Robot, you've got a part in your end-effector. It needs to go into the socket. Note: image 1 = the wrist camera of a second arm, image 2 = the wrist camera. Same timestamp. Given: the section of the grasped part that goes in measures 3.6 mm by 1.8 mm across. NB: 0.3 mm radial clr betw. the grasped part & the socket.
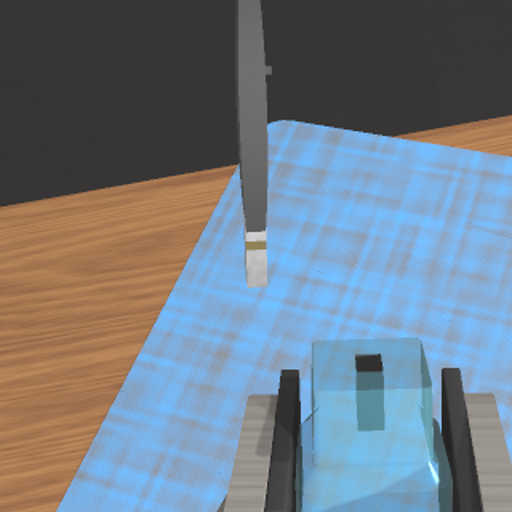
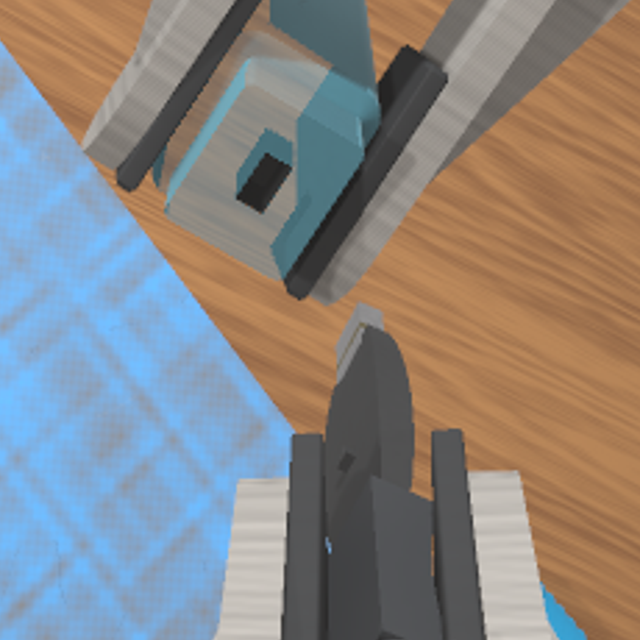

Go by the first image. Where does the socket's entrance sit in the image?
x=369, y=362
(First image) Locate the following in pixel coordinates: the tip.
x=256, y=281
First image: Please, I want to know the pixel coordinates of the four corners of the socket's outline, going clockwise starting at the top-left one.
x=355, y=354, x=380, y=353, x=383, y=371, x=356, y=372
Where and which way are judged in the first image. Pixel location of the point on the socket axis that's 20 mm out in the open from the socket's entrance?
x=363, y=135
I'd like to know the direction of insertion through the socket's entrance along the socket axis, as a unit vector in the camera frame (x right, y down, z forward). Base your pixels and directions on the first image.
[0.02, 1.00, 0.07]
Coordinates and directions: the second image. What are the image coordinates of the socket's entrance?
x=264, y=183
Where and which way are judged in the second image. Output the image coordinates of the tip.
x=358, y=327
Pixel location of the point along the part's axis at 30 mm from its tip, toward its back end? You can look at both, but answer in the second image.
x=376, y=576
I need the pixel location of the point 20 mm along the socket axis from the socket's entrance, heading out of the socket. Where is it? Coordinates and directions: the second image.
x=258, y=304
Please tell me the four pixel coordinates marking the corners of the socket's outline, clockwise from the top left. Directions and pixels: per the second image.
x=265, y=152, x=293, y=168, x=262, y=214, x=235, y=198
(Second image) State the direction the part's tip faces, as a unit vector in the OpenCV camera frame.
[-0.03, -0.20, 0.98]
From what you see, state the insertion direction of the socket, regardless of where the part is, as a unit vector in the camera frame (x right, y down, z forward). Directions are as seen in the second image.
[-0.03, -0.20, 0.98]
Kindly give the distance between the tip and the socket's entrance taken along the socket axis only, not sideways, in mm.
7 mm
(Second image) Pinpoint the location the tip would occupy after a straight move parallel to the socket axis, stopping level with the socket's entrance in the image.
x=355, y=287
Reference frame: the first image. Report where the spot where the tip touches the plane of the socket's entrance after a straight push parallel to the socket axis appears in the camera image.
x=258, y=352
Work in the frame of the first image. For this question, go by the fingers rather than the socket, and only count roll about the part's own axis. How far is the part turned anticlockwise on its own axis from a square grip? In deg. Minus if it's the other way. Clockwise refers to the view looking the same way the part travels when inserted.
-28
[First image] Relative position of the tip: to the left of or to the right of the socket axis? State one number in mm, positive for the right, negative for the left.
-10
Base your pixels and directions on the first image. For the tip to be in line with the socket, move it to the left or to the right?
right
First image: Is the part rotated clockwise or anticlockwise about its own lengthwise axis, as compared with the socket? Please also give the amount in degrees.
anticlockwise, 6°
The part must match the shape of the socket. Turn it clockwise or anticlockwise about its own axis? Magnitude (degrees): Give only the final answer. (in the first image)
clockwise, 6°
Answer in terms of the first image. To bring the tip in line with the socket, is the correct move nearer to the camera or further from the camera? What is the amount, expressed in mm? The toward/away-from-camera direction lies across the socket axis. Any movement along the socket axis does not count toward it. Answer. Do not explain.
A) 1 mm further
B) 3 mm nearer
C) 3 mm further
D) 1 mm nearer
B
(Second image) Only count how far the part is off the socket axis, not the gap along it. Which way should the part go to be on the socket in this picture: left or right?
left
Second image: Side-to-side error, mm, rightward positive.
6 mm
